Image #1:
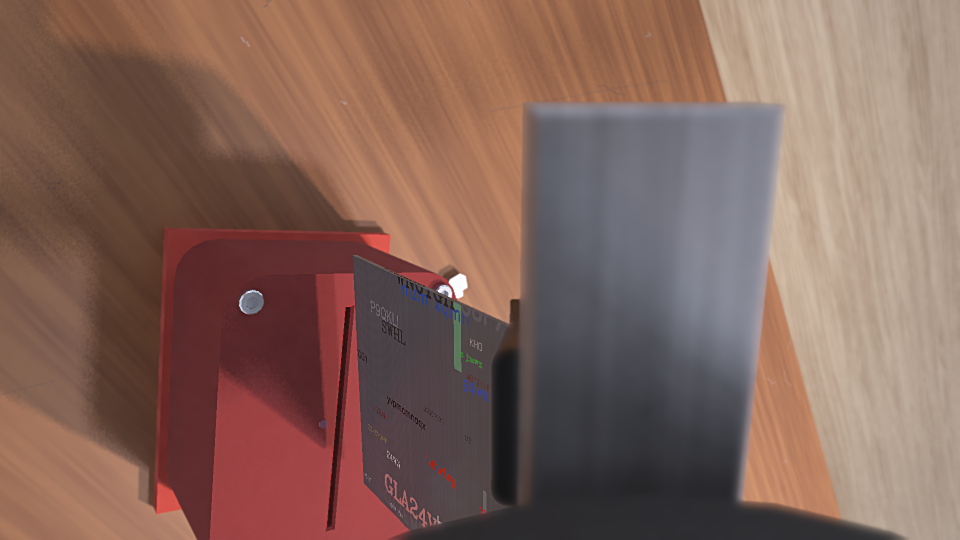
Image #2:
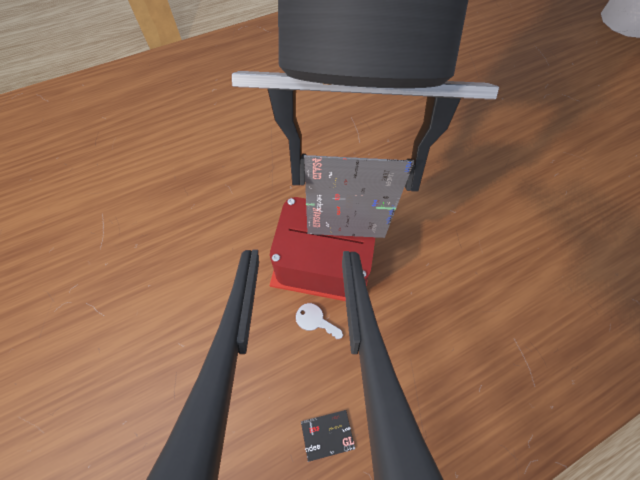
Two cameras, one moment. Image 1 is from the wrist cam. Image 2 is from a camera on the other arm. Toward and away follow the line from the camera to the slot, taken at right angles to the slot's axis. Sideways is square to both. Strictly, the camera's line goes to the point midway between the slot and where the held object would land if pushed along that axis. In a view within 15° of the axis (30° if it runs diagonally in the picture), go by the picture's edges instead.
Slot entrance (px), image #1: (339, 421)
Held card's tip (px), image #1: (359, 373)
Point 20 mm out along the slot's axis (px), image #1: (379, 457)
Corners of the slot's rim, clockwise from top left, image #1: (346, 312), (351, 312), (332, 523), (328, 524)
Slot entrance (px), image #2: (326, 235)
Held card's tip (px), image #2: (346, 235)
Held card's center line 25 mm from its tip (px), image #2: (349, 218)
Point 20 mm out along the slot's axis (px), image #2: (327, 222)
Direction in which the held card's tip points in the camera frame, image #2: [-0.02, 0.45, 0.89]
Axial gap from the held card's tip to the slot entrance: 7.2 mm
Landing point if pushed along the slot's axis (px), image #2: (345, 239)
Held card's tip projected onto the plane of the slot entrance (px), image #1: (346, 363)
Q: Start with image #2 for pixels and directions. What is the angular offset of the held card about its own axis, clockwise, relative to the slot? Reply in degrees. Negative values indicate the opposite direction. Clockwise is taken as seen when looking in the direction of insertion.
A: -8
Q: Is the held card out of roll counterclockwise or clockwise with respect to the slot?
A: Counterclockwise
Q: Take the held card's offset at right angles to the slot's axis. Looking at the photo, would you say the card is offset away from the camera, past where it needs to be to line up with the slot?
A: No
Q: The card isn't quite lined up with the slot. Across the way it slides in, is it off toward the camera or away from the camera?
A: toward
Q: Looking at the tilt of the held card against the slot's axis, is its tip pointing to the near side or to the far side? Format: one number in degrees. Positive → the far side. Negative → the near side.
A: 0
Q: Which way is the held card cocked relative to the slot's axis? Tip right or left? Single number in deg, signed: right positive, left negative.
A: 0
